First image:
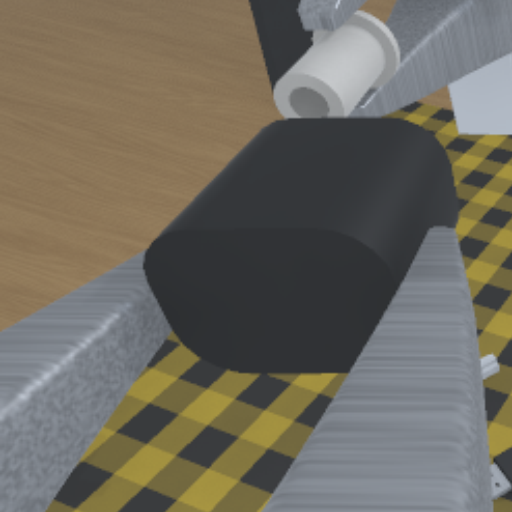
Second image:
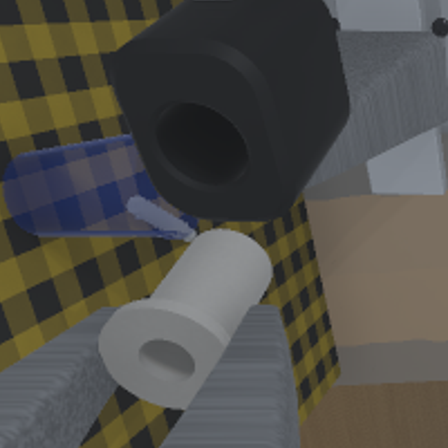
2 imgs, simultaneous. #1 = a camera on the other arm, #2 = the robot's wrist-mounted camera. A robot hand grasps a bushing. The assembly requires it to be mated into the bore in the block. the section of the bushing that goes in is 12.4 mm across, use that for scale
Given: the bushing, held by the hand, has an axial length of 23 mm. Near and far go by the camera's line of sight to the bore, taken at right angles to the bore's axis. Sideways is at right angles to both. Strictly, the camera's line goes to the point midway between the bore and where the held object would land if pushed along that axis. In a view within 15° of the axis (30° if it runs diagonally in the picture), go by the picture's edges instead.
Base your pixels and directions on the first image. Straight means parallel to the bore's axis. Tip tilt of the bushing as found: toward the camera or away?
As found, the tip is tilted 6° away from the camera.
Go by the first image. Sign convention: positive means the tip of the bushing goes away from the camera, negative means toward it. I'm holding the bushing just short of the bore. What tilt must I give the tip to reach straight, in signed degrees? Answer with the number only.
-6
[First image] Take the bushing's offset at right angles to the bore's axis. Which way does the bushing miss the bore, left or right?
left
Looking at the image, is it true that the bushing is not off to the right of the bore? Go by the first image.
Yes
